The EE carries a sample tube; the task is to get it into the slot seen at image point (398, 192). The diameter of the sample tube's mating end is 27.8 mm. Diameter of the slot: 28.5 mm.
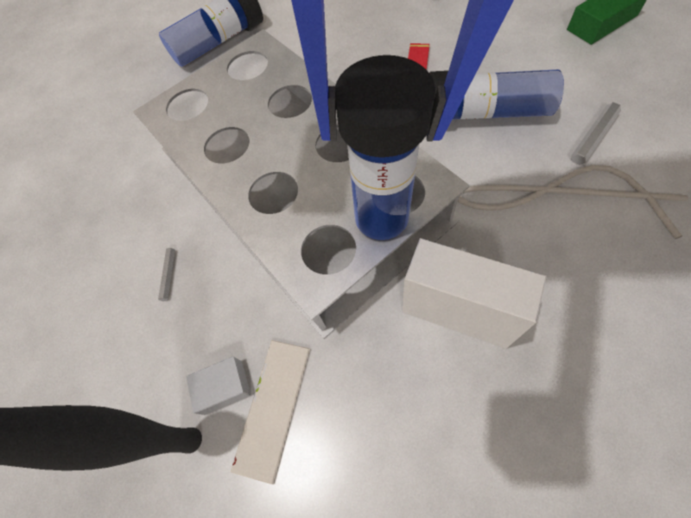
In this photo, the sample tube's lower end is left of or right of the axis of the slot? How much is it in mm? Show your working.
Bottom at (381, 217), slot at (398, 192)
Gap along the axis ≈ 1.6 mm
Pushed straight in, it lands at (381, 218)
Its miss has a component of 16.8 px left
Scale that way ≈ 1.91 px/mm
Offset = 16.8 / 1.91 = 8.8 mm
Answer: Left, 8.8 mm
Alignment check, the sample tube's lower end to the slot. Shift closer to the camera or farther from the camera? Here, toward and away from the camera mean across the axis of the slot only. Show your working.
Bottom at (381, 217), slot at (398, 192)
Gap along the axis ≈ 1.6 mm
Pushed straight in, it lands at (381, 218)
Its miss has a component of 26.0 px closer to the camera
Scale that way ≈ 1.6 px/mm
Offset = 26.0 / 1.6 = 16.2 mm
Answer: Farther
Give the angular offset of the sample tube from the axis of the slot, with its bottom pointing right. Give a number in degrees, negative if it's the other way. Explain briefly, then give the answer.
Bottom at (381, 217)
50 mm back along its center line: (382, 152)
If it were straight, that would be at (378, 152)
The difference has a component of 4.5 px right
At about 2.5 px/mm, that's 4.5 / 2.5 = 1.8 mm
Its top leans asin(1.8 / 50) = 2° that way, so its bottom points left
Answer: -2
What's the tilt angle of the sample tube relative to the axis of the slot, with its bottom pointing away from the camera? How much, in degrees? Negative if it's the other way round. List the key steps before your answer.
If it were straight, the sample tube would be seen about 31° from end-on
It's seen about 31° from end-on
Its top leans 31 - 31 = 0°
Answer: 0
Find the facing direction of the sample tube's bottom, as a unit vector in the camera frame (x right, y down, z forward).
[0.07, 0.43, 0.90]
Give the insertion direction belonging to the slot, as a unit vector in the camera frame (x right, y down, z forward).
[0.11, 0.43, 0.90]
